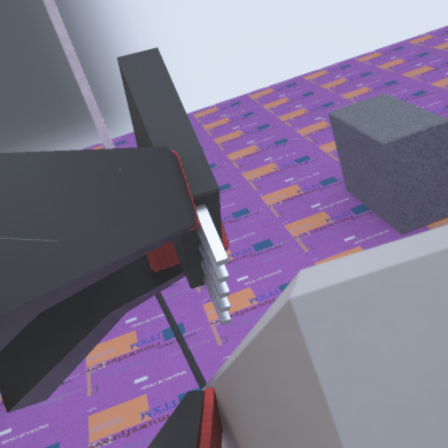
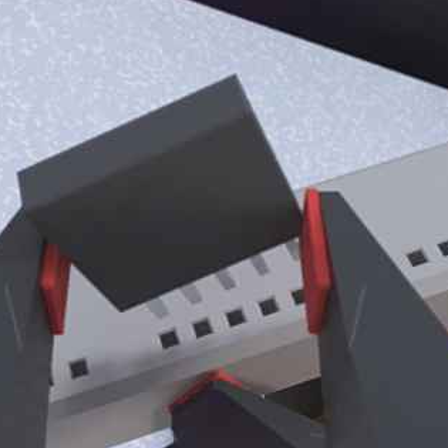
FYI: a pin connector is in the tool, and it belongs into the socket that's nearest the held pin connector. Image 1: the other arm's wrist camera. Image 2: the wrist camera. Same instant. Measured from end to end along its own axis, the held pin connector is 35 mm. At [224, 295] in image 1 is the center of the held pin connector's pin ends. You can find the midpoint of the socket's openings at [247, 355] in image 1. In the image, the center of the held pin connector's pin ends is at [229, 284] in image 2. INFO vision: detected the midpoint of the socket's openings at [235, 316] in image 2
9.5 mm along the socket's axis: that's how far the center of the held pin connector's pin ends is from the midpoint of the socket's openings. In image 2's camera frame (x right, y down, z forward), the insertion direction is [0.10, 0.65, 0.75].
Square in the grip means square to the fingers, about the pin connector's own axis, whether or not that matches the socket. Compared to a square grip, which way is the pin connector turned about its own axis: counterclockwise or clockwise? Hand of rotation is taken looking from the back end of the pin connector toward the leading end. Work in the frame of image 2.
Counterclockwise
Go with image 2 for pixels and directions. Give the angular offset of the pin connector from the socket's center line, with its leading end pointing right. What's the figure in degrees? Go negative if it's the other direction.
+14
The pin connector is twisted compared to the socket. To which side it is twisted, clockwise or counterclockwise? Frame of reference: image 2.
Clockwise
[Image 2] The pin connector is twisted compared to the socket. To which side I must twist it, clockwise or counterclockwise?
Counterclockwise
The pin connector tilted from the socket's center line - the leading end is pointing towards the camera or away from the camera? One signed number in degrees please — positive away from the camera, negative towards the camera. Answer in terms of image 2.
+3
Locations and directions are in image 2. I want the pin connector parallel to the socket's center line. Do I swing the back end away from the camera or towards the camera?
Away
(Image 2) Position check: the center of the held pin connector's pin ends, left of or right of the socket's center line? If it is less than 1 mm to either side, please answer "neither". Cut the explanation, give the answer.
neither
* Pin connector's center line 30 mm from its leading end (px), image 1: [158, 136]
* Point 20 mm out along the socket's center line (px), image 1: [202, 227]
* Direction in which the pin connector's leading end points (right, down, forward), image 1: [0.39, 0.87, -0.31]
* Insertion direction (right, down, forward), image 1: [0.34, 0.94, -0.07]
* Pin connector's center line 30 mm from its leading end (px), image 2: [147, 167]
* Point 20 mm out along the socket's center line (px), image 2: [224, 238]
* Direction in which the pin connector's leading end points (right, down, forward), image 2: [0.33, 0.55, 0.76]
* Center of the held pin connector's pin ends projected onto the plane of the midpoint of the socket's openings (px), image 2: [234, 318]
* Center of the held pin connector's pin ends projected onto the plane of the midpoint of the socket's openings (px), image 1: [246, 355]
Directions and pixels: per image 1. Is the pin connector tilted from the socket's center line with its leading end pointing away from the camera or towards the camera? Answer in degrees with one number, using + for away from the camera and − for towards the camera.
-14
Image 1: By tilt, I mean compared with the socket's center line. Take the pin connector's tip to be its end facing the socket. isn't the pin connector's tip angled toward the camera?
yes
